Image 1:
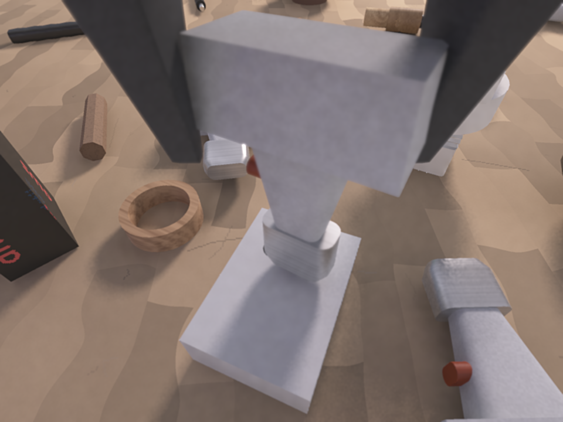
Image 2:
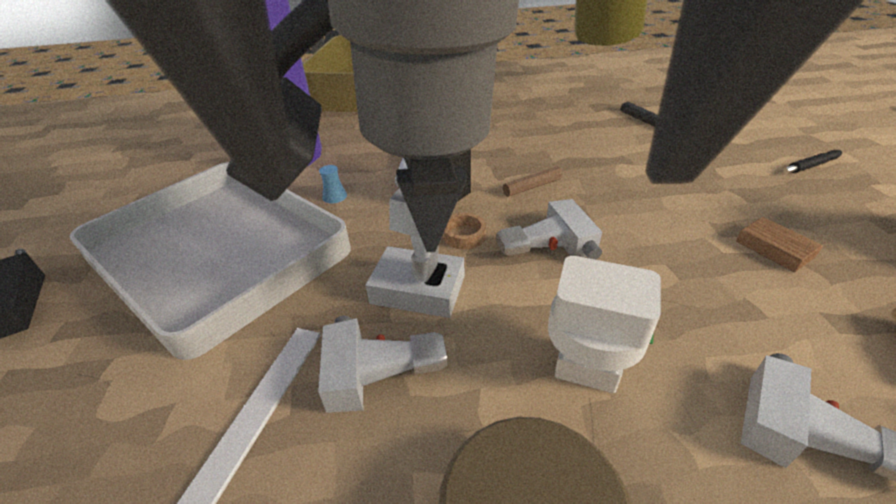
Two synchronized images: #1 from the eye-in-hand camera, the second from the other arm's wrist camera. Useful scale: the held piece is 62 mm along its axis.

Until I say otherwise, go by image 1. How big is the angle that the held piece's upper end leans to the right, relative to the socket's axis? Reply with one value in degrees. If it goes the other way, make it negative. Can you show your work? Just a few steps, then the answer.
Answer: Tip at (298, 262)
50 mm back along its center line: (307, 105)
If it were straight, that would be at (305, 113)
The difference has a component of 1.9 px to the right
At about 5.39 px/mm, that's 1.9 / 5.39 = 0.4 mm
Its upper end leans asin(0.4 / 50) = 0° that way
Answer: 0

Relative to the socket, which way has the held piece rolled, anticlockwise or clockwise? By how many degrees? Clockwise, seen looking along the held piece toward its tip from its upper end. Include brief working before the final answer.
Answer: Across its tip, its midline runs from (274, 251) to (324, 274)
Matched to the socket, that would run from (273, 254) to (325, 271)
So it's rolled about 7° clockwise
Answer: 7° clockwise

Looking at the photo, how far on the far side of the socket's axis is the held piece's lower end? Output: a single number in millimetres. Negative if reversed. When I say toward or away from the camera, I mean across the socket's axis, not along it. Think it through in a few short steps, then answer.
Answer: Image 1: tip at (298, 262), socket at (295, 250)
Image 2: tip at (425, 272), socket at (436, 274)
Let g be the gap along the axis, d the offset away from image 1's camera, and s the offset to the right in image 1
s ≈ 1.0 mm
In image 1 it looks -3.5 mm out along the axis: 0.57 g + 0.82 d - 0.01 s = -3.5
In image 2 it looks 1.6 mm out along the axis: 0.73 g + 0.01 d - 0.68 s = 1.6
Solving: g = 3.2 mm, d = -6.5 mm
Answer: -6.5

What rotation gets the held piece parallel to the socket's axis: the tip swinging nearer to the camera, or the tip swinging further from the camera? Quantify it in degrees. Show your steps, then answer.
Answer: If it were straight, the held piece would be seen about 32° from end-on
It's seen about 36° from end-on
Its upper end leans 36 - 32 = 4° further from the camera, so its tip points nearer to the camera
Answer: 4° further

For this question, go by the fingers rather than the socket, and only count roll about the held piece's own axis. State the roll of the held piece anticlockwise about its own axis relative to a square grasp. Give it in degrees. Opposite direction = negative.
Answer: -30
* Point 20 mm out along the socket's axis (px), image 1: (297, 209)
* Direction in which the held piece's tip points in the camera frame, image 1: [0.00, 0.71, 0.70]
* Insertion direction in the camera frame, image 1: [0.01, 0.67, 0.74]
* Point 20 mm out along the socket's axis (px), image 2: (434, 248)
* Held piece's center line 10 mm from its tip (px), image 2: (425, 259)
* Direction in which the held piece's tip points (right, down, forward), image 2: [-0.02, 0.76, 0.65]
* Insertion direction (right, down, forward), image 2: [0.04, 0.76, 0.65]
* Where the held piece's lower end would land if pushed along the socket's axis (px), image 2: (425, 276)
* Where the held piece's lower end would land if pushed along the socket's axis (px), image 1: (298, 268)
